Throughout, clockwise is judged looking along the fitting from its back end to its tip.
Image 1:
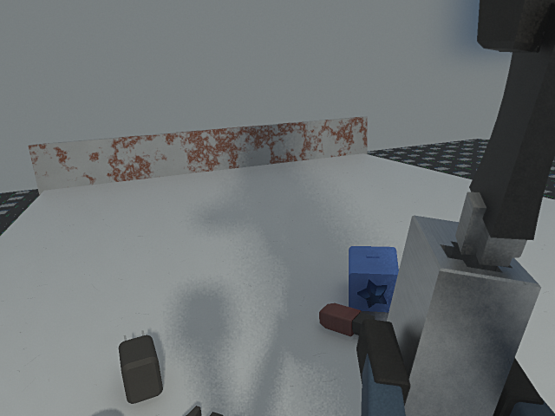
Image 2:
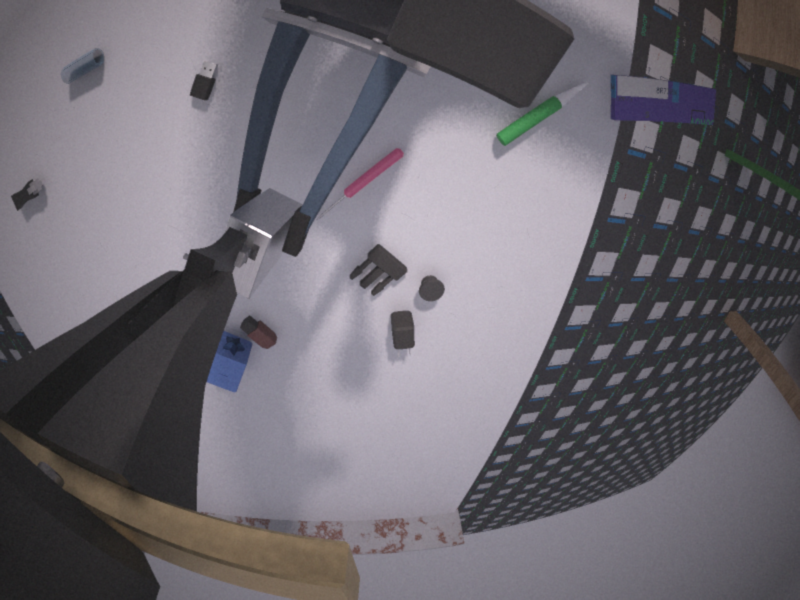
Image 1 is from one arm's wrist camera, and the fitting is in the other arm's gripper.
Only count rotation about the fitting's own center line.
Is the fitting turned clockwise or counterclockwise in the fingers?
clockwise
